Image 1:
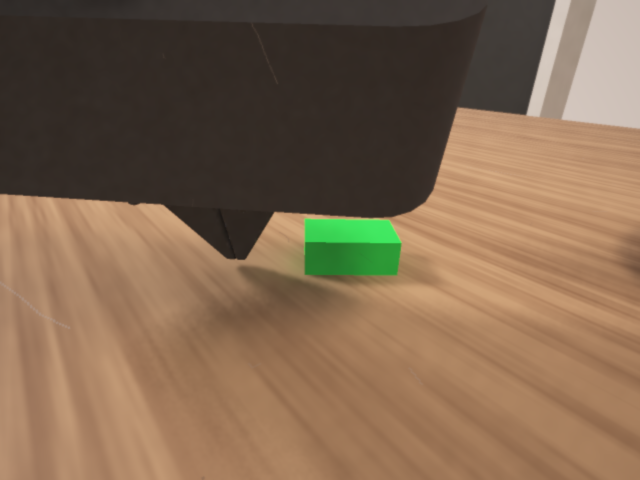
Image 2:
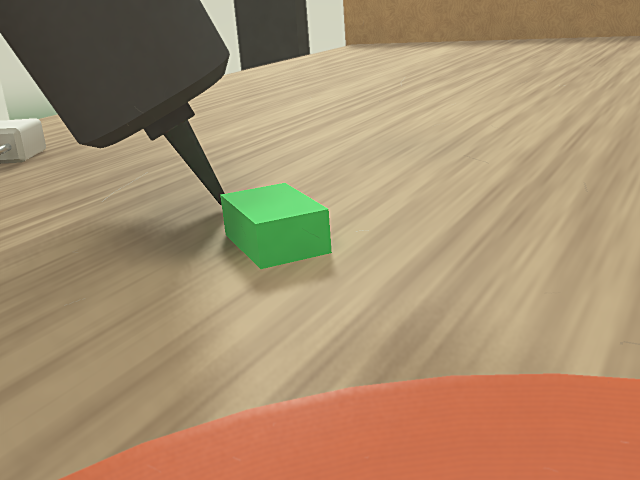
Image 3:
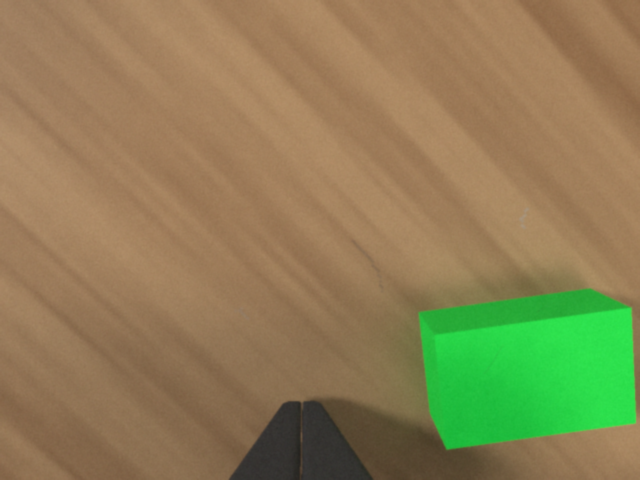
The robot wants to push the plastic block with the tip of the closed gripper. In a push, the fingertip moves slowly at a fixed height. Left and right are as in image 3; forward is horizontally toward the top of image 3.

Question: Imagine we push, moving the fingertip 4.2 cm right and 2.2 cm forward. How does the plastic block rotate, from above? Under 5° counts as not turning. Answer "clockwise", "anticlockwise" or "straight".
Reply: clockwise
